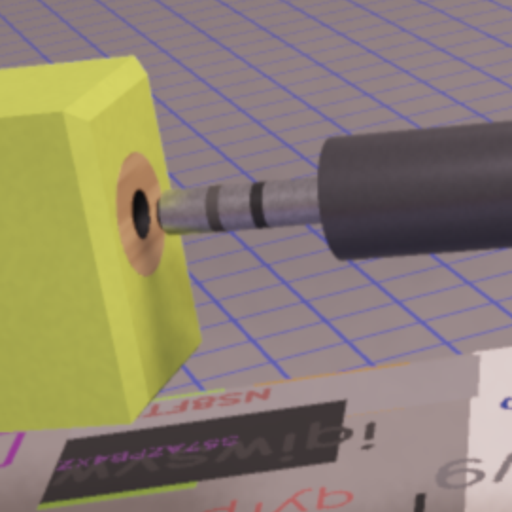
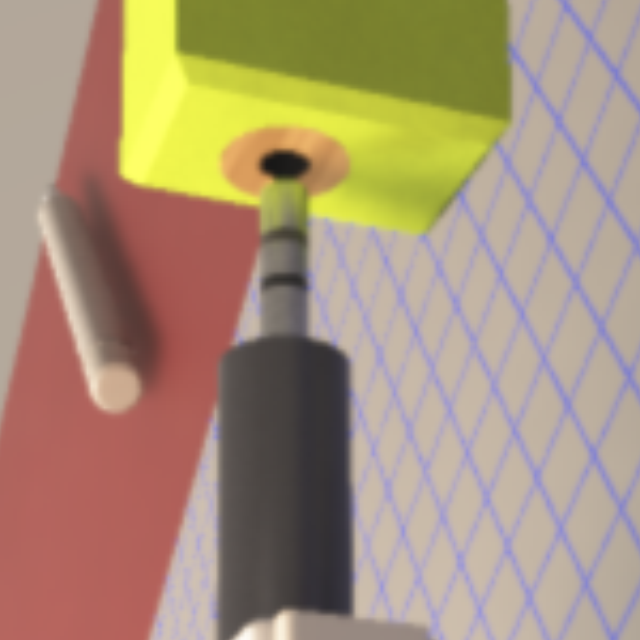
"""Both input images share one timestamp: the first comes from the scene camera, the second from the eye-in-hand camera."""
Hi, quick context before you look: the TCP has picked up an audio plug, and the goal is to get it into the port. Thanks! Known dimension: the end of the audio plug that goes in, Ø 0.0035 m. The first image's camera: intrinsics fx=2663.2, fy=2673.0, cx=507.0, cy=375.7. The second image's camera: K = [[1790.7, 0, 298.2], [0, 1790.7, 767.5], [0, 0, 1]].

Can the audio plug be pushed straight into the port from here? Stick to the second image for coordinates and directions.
Yes. It's lined up and straight, so push it straight in.
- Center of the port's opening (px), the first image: [140, 214]
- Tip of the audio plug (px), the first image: [161, 213]
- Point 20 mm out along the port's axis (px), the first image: [392, 192]
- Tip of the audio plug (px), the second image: [284, 187]
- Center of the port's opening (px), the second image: [284, 164]
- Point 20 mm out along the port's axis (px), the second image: [284, 422]
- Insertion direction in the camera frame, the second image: [0.00, -0.97, 0.25]
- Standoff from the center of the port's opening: 2 mm
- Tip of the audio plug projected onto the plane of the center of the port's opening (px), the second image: [284, 165]
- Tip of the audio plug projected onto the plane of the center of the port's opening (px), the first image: [140, 215]
